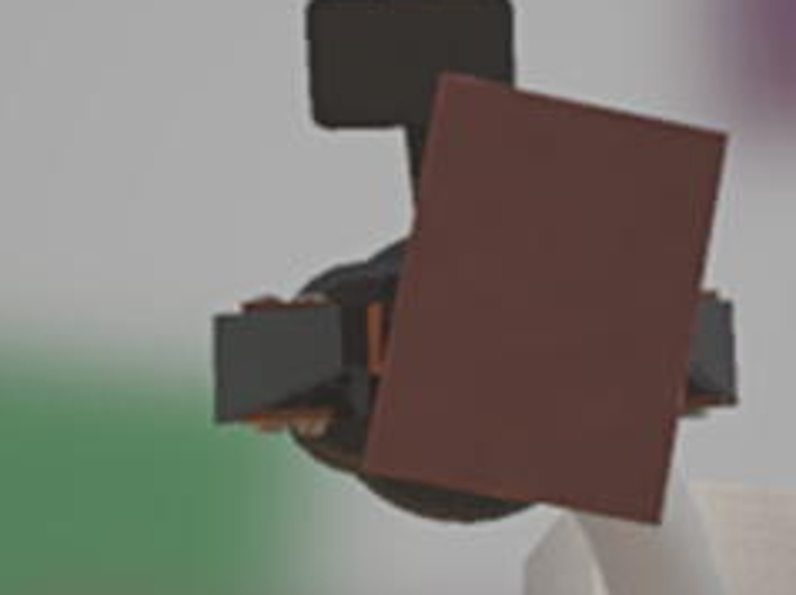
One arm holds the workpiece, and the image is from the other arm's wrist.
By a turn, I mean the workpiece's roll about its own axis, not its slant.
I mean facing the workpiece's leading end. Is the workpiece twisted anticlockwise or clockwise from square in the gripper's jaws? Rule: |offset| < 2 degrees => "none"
clockwise
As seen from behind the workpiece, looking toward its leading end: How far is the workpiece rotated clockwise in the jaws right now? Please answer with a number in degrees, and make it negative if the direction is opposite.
-13
